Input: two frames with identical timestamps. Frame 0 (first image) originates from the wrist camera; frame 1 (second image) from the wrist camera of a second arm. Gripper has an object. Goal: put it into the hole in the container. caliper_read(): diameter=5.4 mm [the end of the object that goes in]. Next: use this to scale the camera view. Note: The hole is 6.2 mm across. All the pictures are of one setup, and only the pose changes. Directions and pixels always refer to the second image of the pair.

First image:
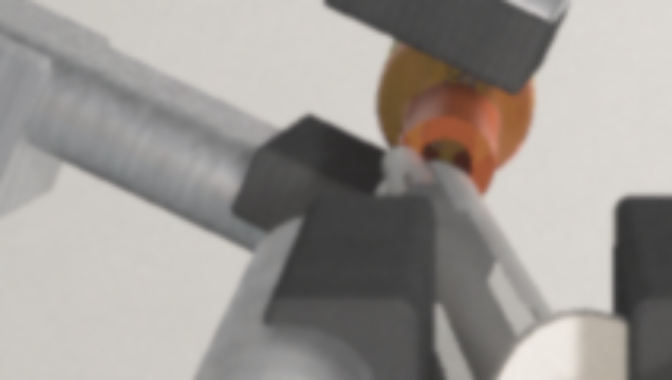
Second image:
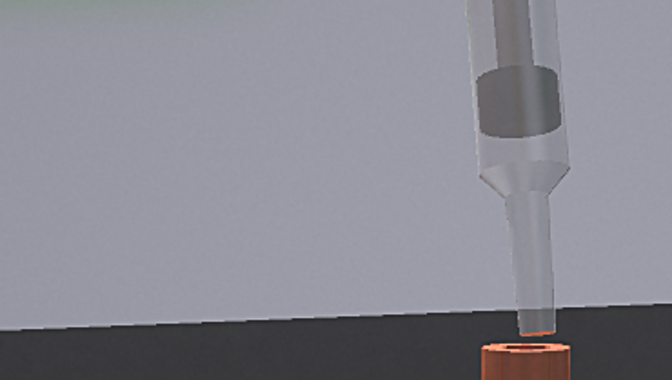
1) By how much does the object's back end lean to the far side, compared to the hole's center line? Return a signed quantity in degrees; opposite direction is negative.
10
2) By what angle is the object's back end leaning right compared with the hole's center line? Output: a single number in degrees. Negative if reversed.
-5
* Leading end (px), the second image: (537, 333)

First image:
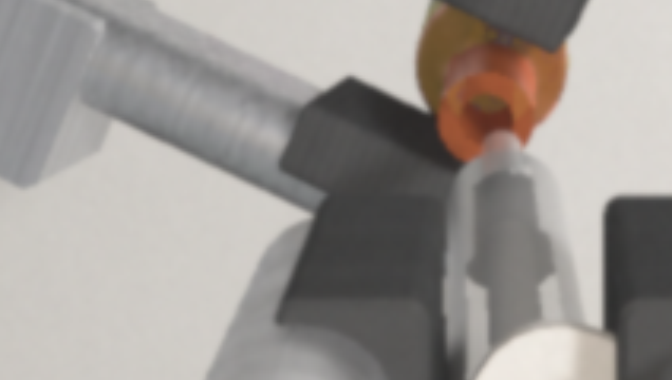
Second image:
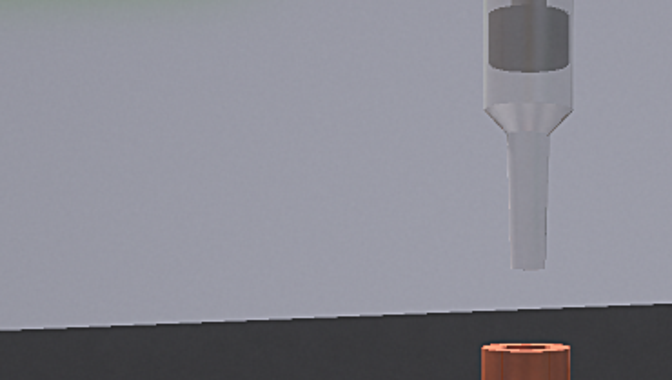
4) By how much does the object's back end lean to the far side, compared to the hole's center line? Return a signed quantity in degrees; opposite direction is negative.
2
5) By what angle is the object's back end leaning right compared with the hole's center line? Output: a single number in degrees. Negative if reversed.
0
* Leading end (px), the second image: (527, 269)

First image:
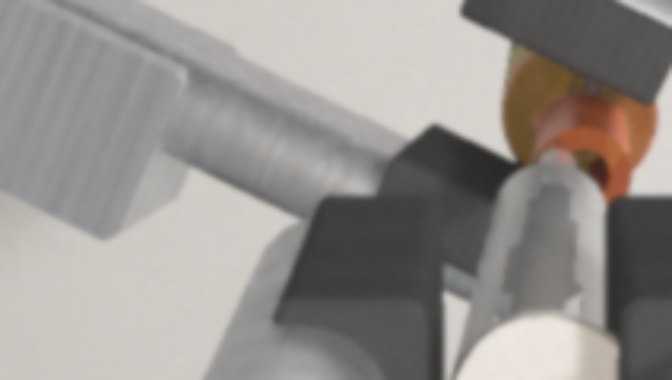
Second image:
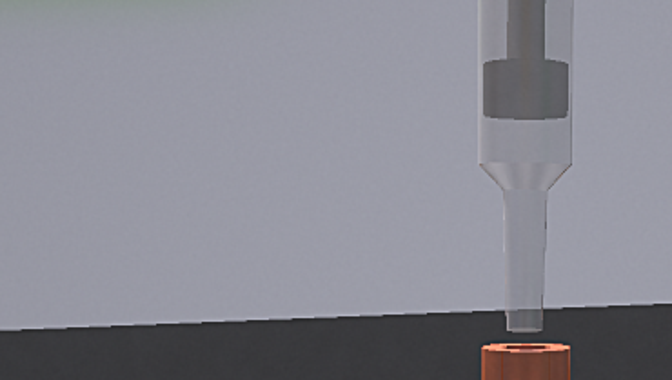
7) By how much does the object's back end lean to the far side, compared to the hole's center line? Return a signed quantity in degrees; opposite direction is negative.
-2
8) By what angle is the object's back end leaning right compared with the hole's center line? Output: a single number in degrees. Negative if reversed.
0
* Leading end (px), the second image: (524, 330)

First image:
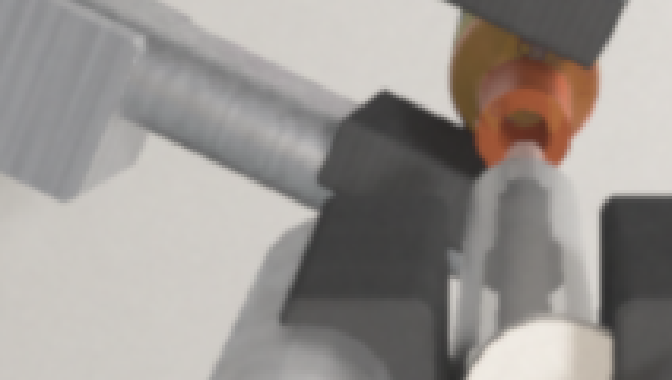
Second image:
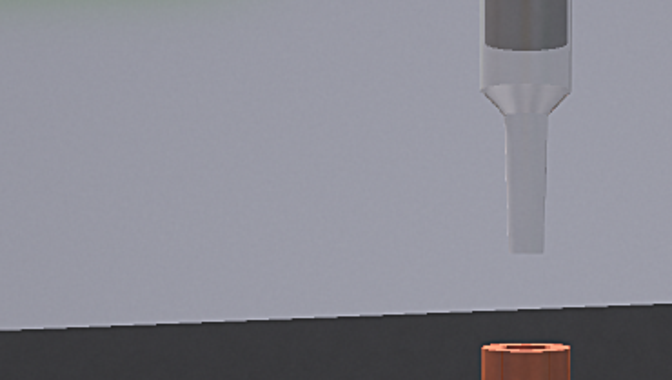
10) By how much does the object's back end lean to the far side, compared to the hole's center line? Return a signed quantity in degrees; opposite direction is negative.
0
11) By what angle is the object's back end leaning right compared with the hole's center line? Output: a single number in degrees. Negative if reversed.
0
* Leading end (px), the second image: (526, 253)

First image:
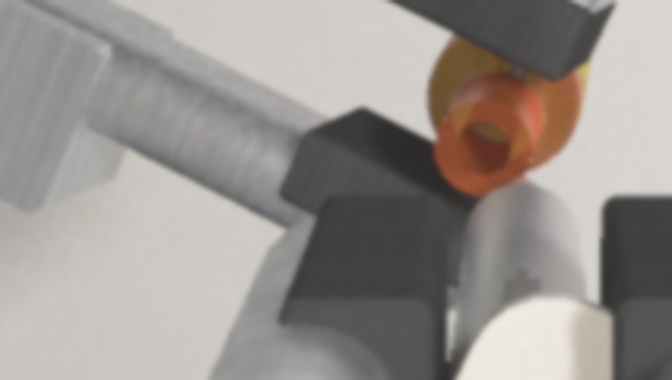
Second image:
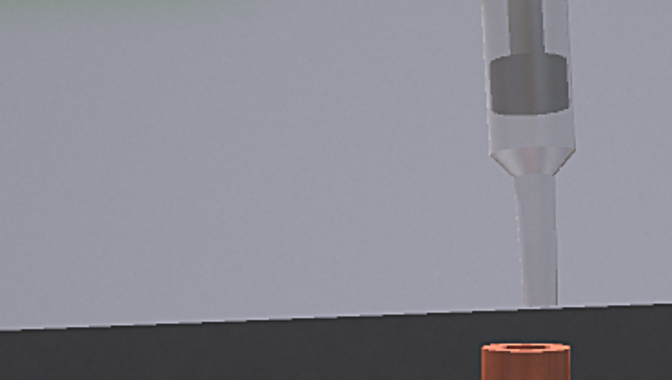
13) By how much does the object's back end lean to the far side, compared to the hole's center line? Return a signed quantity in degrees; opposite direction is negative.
3
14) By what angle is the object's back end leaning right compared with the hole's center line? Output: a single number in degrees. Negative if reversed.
-3
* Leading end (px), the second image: (541, 306)
